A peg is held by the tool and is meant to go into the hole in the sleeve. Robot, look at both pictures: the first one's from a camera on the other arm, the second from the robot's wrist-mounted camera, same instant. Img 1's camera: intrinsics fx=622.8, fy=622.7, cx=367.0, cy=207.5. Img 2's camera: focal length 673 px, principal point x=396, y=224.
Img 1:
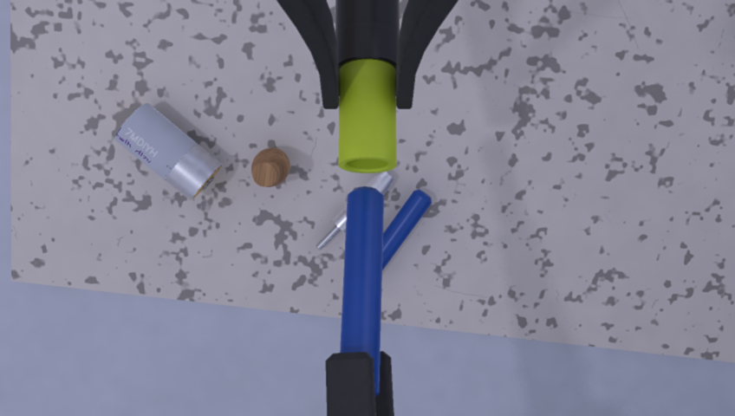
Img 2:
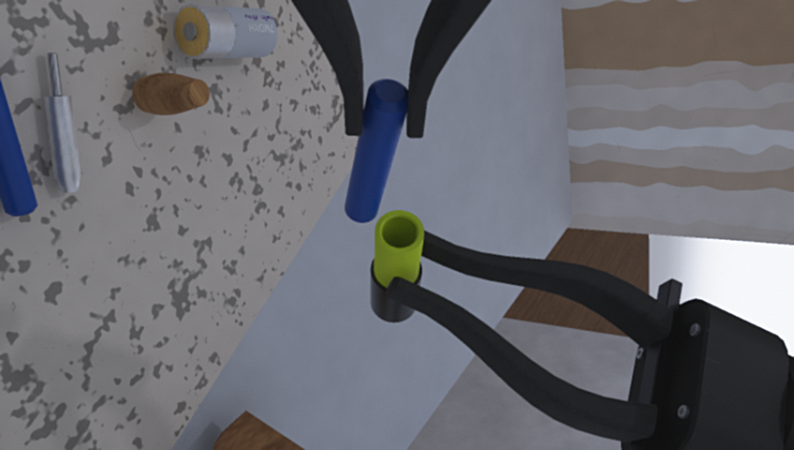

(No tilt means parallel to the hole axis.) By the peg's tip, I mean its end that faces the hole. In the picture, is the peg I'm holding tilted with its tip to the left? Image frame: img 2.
Yes
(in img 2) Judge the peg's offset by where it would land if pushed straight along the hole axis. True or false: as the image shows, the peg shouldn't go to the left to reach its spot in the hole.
True
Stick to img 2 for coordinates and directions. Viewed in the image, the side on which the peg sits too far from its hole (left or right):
Left
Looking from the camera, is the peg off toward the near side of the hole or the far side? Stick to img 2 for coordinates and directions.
Far side
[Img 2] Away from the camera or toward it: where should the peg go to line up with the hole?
Toward it
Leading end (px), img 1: x=365, y=191
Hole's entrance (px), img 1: x=367, y=165
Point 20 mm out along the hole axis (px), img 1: x=367, y=229
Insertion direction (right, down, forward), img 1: [0.00, -0.98, 0.21]
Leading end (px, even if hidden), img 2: x=360, y=210
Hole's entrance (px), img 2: x=399, y=231
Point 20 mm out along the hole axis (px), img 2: x=401, y=202
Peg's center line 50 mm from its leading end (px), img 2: x=381, y=126
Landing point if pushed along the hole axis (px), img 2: x=360, y=217
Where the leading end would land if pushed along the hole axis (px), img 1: x=365, y=178
